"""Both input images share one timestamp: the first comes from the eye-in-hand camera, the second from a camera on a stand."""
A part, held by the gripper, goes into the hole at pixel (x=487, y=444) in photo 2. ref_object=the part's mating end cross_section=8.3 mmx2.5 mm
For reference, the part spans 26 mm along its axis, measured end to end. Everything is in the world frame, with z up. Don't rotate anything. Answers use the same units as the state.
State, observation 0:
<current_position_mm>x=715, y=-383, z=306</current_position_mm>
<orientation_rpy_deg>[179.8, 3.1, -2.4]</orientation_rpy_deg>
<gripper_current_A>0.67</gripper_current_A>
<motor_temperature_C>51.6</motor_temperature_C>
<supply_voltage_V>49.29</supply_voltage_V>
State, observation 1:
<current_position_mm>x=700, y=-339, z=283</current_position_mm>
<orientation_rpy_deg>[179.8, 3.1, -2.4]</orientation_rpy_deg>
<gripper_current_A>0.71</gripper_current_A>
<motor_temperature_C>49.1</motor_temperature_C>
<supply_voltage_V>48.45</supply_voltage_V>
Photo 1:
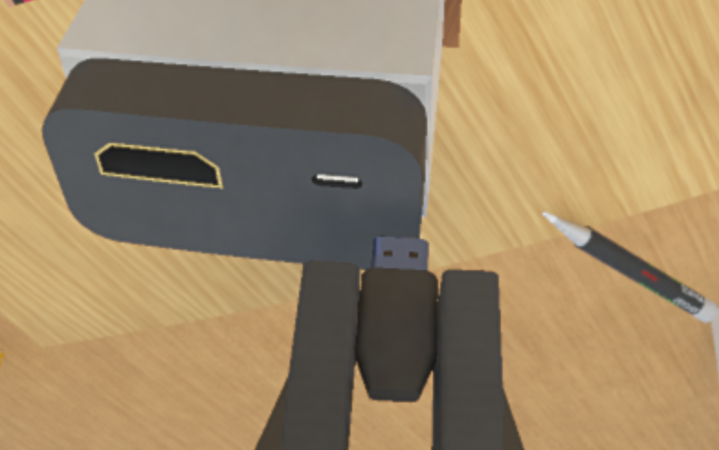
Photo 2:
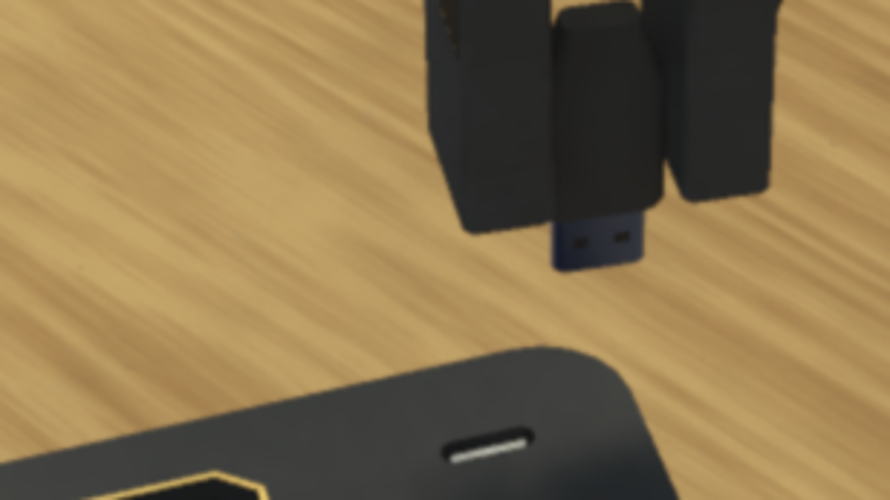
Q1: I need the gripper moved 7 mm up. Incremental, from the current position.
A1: x=0, y=0, z=7
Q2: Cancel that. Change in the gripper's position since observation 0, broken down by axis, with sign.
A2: x=-15, y=44, z=-23
